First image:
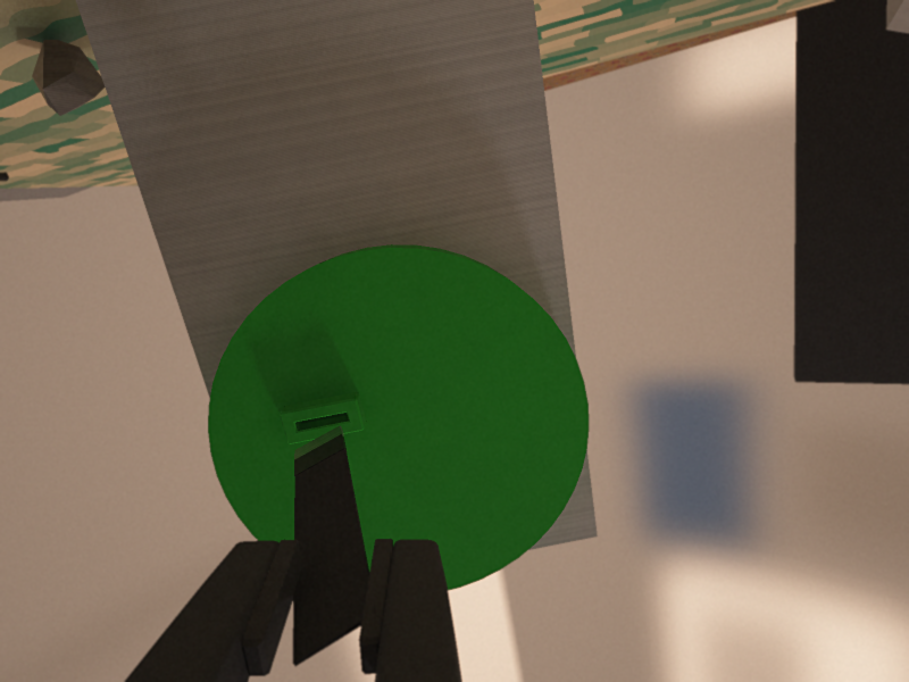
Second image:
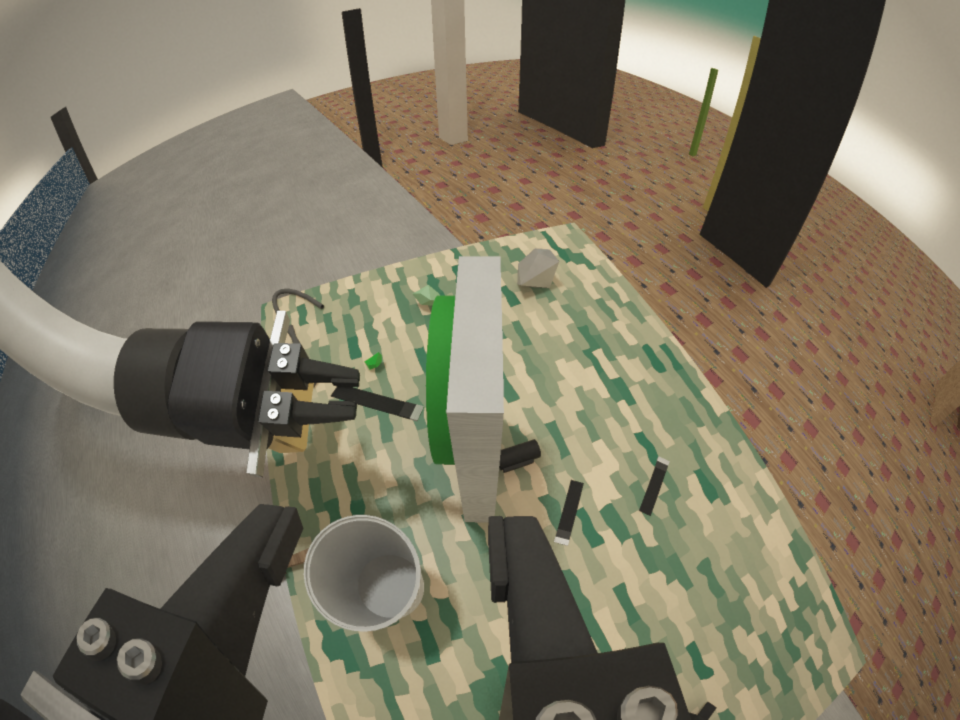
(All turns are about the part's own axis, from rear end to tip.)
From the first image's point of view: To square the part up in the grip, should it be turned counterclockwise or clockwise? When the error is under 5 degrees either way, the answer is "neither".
clockwise

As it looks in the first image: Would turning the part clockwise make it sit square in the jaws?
yes
